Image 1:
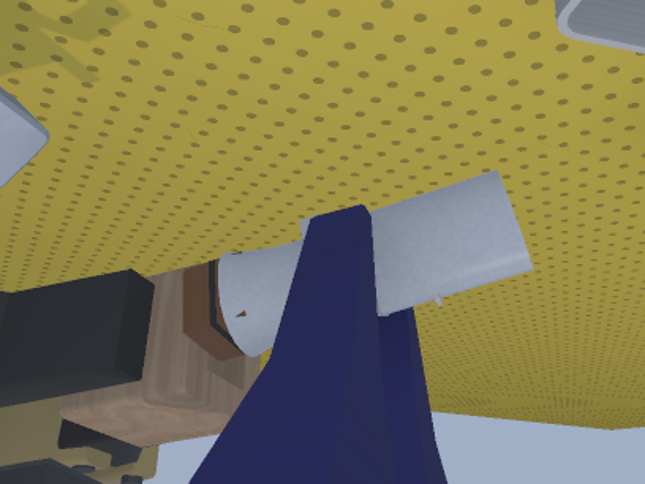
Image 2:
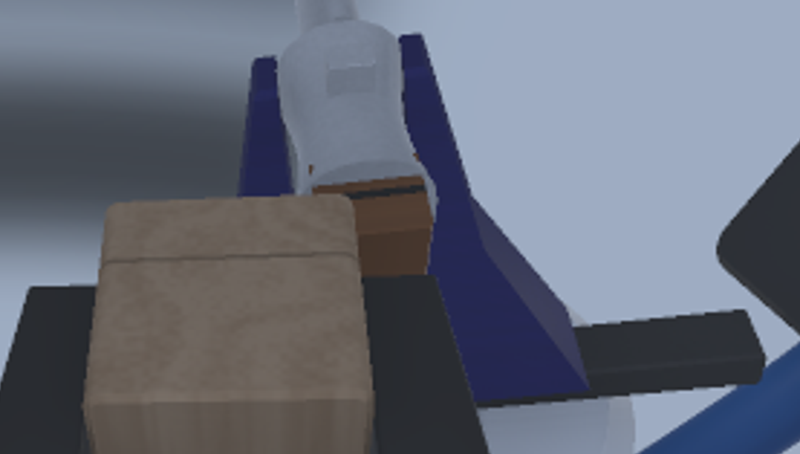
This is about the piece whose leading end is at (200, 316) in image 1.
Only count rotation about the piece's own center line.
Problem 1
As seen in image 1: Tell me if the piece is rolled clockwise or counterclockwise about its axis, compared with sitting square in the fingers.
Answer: Counterclockwise
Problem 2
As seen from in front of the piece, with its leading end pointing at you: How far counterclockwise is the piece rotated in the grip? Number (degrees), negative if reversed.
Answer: -5.1
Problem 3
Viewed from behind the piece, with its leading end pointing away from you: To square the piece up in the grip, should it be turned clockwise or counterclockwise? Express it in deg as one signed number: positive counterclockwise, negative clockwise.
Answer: -5.1
